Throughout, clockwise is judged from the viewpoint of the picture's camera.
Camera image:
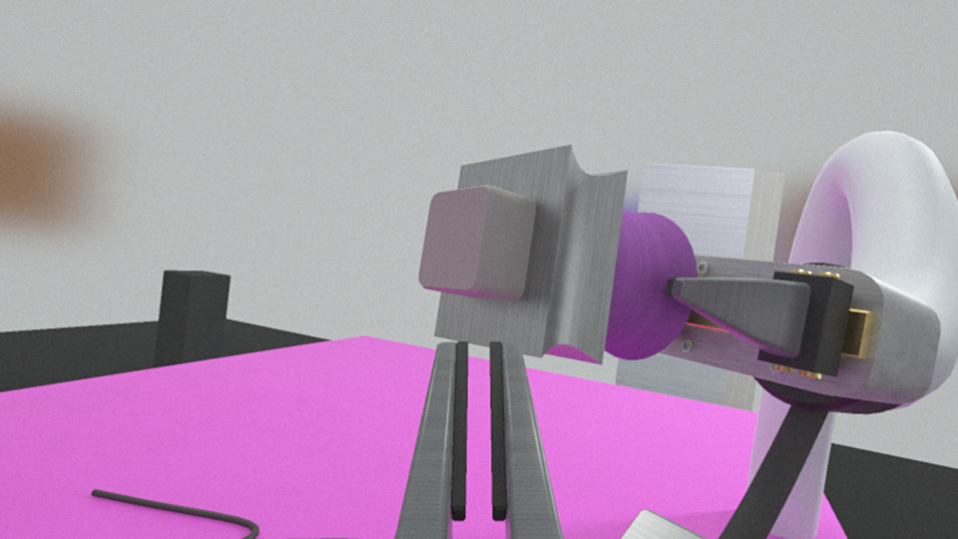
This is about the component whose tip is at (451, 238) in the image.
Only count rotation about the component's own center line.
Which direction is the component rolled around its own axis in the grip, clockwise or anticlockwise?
anticlockwise

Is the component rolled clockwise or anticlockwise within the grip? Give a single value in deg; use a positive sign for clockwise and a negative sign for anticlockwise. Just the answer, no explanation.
-4
